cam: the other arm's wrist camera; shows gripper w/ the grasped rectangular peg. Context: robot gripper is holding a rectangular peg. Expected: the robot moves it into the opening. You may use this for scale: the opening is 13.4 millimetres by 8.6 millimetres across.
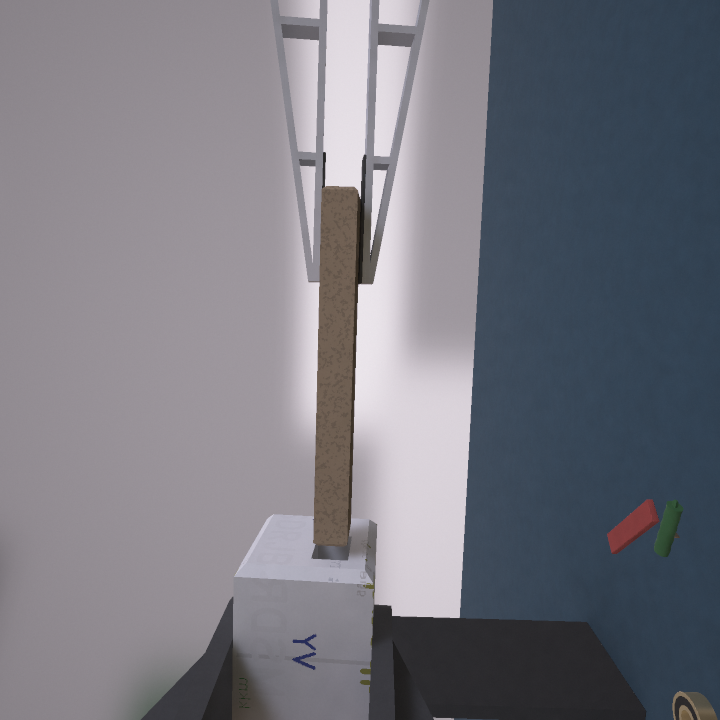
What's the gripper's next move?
It's lined up and straight, so push it straight in.
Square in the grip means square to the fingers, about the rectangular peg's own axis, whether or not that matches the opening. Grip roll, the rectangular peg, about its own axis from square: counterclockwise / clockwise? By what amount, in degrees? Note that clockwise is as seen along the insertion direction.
clockwise, 7.2°
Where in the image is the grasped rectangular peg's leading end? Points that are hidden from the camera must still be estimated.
[332, 536]
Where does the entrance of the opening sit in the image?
[332, 546]
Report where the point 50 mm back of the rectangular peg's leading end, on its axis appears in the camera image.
[338, 331]
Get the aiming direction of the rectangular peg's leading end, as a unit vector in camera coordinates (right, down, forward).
[-0.03, 0.99, 0.10]
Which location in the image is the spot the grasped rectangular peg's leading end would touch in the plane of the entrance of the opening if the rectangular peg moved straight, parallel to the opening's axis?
[332, 546]
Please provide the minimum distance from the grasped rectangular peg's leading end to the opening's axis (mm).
0.2 mm
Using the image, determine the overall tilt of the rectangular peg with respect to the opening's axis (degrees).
0.3°
